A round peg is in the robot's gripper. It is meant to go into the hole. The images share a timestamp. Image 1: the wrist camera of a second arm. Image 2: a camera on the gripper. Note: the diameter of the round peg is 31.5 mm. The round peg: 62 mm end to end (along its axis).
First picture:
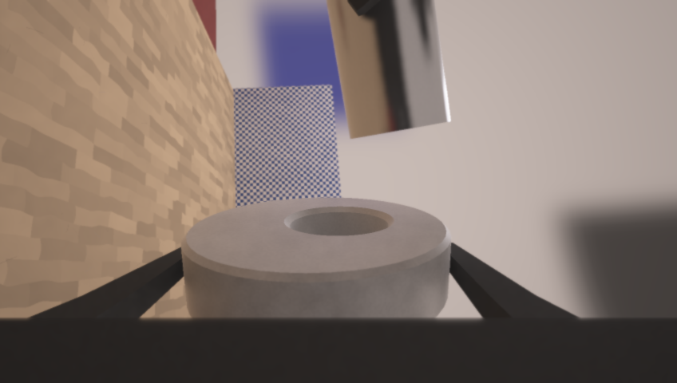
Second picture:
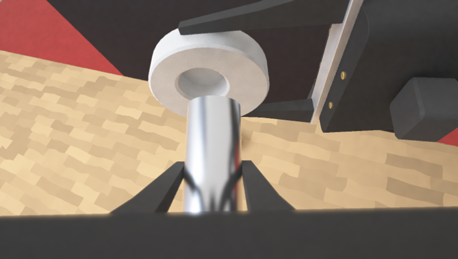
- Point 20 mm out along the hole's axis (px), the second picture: (201, 109)
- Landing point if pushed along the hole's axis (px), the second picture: (215, 66)
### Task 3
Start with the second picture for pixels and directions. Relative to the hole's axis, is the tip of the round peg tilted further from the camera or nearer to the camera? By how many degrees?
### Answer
10.0° nearer
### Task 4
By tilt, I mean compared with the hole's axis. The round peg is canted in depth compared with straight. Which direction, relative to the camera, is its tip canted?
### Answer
Toward the camera
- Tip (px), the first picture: (398, 130)
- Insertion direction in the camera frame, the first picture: [0.00, 0.98, 0.18]
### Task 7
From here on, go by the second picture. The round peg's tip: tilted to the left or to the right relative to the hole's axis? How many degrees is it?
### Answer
0.5° left
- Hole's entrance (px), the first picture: (339, 218)
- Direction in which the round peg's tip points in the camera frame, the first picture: [0.17, 0.97, 0.14]
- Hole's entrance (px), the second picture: (202, 86)
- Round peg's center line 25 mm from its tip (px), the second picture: (213, 147)
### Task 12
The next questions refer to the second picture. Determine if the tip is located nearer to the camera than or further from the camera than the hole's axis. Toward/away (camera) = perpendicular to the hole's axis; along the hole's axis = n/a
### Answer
Nearer
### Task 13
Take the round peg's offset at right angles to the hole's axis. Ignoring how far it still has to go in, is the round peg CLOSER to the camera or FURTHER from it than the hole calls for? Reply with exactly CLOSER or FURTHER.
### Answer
CLOSER
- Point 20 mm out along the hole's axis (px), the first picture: (338, 165)
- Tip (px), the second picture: (214, 107)
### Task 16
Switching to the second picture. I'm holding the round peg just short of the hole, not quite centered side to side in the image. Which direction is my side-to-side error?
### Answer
Rightward.
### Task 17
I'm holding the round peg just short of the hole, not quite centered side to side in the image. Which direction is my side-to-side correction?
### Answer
Leftward.
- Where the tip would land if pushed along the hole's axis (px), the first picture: (396, 229)
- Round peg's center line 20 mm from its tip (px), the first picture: (389, 65)
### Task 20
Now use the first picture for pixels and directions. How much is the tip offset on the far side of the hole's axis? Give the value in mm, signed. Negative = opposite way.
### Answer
-12.0
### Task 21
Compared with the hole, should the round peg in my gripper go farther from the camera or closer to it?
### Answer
It should go farther from the camera.
